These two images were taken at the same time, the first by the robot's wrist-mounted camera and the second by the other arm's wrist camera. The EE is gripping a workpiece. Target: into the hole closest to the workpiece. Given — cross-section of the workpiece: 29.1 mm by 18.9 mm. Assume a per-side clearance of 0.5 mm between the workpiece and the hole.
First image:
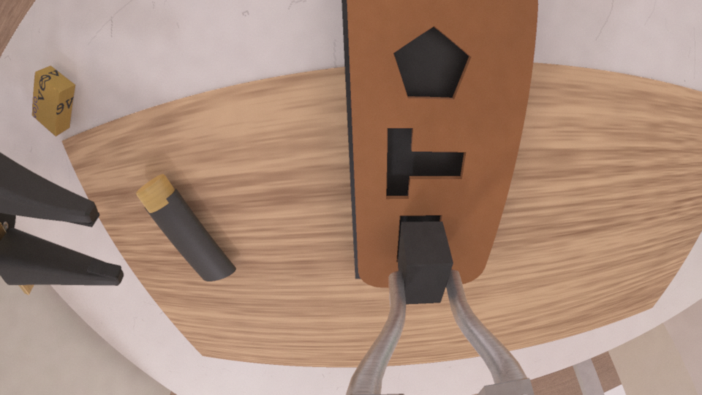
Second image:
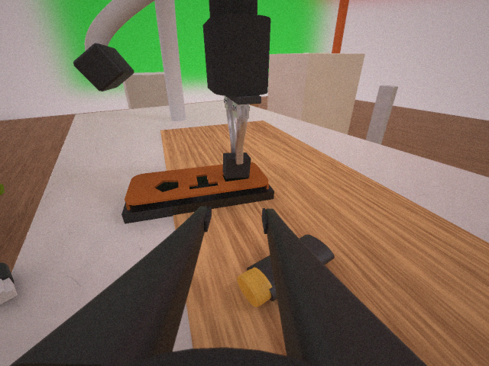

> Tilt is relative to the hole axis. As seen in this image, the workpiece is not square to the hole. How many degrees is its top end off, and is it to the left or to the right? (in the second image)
4 degrees, to the right
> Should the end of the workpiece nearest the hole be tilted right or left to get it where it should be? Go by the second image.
right
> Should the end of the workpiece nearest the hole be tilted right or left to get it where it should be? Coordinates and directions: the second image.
right
